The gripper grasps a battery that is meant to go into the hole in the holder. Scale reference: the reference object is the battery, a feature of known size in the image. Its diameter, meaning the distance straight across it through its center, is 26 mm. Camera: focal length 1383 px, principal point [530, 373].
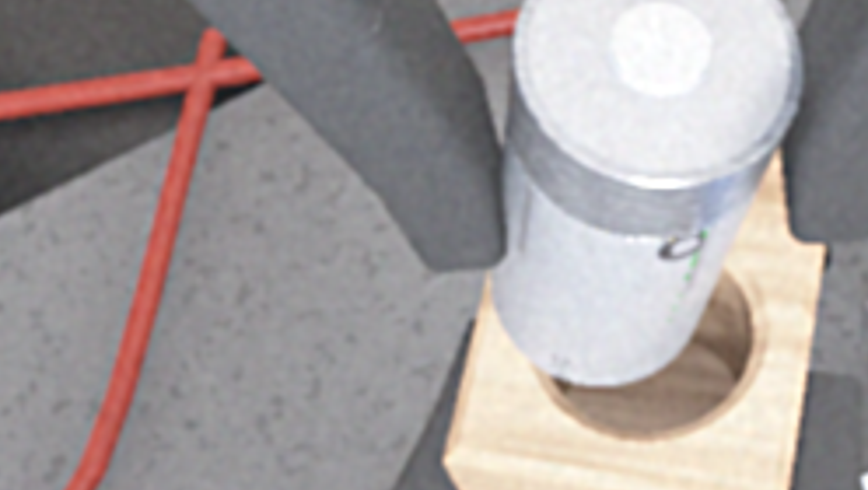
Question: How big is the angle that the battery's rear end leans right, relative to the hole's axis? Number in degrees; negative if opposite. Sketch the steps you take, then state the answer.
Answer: Tip at [596, 286]
50 mm back along its center line: [659, 53]
If it were straight, that would be at [560, 50]
The difference has a component of 98.5 px right
At about 11.34 px/mm, that's 98.5 / 11.34 = 8.7 mm
Its rear end leans asin(8.7 / 50) = 10° that way, so its tip points left
Answer: +10

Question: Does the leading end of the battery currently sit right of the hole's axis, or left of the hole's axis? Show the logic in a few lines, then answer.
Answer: Tip at [596, 286], hole at [646, 326]
Gap along the axis ≈ 5.9 mm
Pushed straight in, it lands at [599, 306]
Its miss has a component of 44.2 px left
Scale that way ≈ 7.99 px/mm
Offset = 44.2 / 7.99 = 5.5 mm
Answer: Left

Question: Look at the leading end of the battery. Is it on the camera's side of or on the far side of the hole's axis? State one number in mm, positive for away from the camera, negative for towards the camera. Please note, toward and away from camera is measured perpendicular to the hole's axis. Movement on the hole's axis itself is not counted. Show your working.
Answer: Tip at [596, 286], hole at [646, 326]
Gap along the axis ≈ 5.9 mm
Pushed straight in, it lands at [599, 306]
Its miss has a component of 26.0 px away from the camera
Scale that way ≈ 7.31 px/mm
Offset = 26.0 / 7.31 = 3.6 mm
Answer: +3.6

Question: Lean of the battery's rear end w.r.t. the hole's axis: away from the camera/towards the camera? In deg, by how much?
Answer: 1° towards
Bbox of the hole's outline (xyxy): [539, 230, 754, 428]
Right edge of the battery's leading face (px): [700, 281]
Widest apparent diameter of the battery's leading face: 212 px
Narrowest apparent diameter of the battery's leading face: 191 px
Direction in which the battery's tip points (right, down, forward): [-0.07, 0.35, 0.93]
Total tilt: 10°
